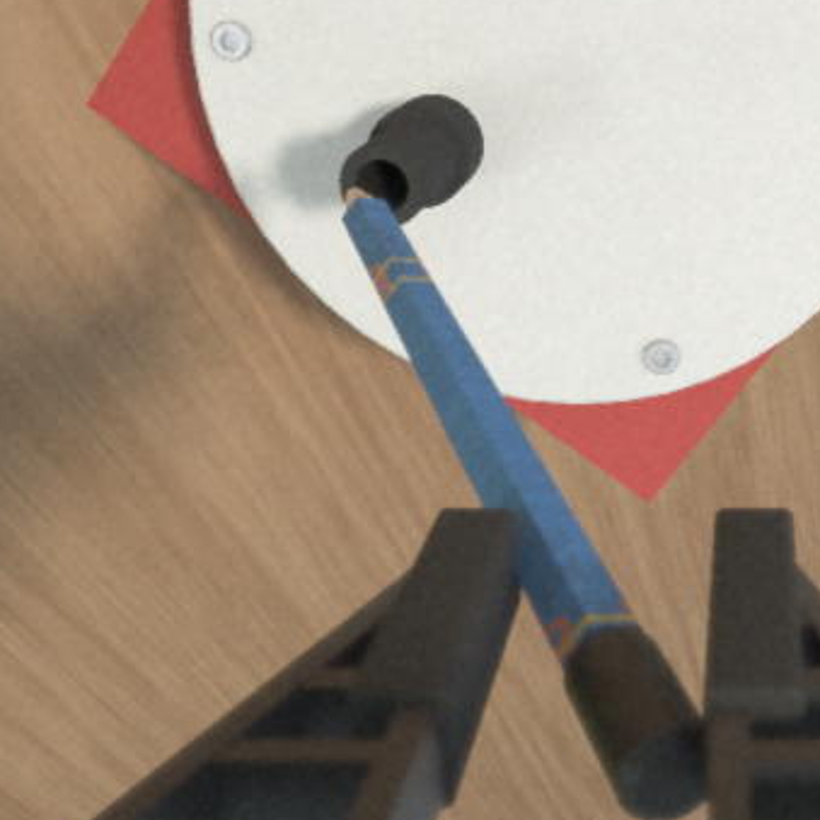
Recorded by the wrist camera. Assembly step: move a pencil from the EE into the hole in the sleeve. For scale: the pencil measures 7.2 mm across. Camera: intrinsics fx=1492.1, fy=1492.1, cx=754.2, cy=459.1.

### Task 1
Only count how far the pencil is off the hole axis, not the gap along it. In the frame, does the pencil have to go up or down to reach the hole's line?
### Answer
It has to go down in the frame.

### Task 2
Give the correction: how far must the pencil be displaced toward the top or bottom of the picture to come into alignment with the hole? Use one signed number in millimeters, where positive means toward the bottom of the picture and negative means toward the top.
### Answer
+3 mm

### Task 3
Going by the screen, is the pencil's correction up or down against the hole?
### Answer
The correction is down on the screen.

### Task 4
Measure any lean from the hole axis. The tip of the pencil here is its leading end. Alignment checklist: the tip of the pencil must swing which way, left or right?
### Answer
right

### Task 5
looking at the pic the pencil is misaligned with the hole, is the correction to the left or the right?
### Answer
to the right

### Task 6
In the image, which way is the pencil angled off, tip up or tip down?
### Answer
Tip up
